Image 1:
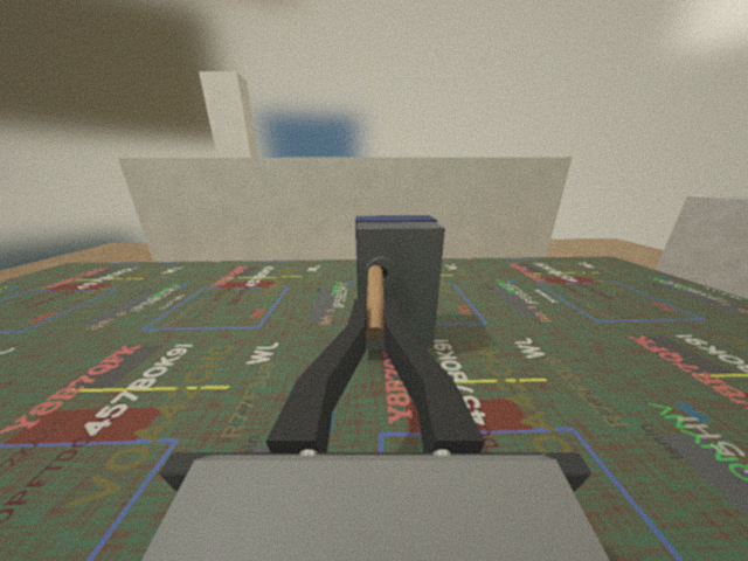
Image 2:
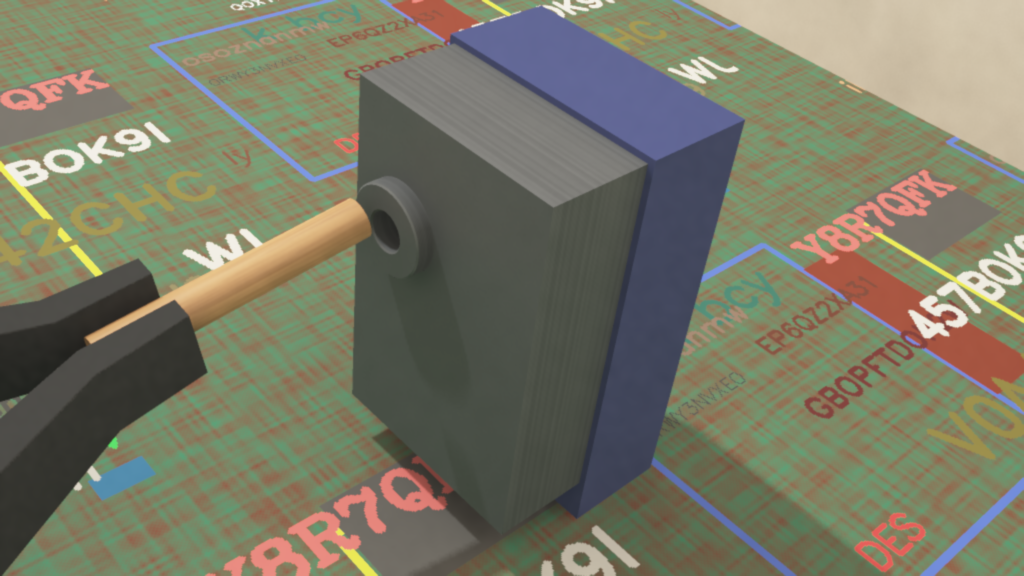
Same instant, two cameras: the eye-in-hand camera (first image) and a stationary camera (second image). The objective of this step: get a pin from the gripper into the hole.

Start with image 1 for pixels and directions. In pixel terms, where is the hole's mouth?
(381, 273)
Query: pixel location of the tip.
(375, 271)
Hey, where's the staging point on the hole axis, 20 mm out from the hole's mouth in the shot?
(383, 284)
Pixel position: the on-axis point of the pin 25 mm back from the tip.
(375, 292)
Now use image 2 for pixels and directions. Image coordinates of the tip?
(359, 217)
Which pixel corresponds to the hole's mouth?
(385, 231)
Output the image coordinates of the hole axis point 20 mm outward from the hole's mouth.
(310, 263)
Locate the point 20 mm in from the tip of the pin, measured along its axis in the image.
(281, 259)
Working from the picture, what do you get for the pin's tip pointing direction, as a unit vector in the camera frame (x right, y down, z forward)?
[0.77, -0.47, 0.44]
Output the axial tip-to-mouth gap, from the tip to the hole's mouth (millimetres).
4.0 mm
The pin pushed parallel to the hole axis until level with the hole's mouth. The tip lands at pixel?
(373, 211)
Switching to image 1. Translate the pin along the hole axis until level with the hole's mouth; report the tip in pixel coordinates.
(375, 270)
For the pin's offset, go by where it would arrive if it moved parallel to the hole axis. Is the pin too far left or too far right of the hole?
left
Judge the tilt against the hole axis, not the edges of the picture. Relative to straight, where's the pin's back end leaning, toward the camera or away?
It's leaning away from the camera.
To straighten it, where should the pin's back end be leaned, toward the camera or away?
It should be leaned toward the camera.
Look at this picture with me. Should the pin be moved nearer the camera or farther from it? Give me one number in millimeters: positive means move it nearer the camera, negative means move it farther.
-3.5 mm
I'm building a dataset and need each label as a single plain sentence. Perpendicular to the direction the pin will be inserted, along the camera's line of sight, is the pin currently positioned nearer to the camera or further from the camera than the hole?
It is positioned nearer to the camera.
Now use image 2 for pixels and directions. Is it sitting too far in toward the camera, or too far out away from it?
Too far out away from it
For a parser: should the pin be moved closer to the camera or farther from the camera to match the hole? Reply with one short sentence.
It should be moved closer to the camera.
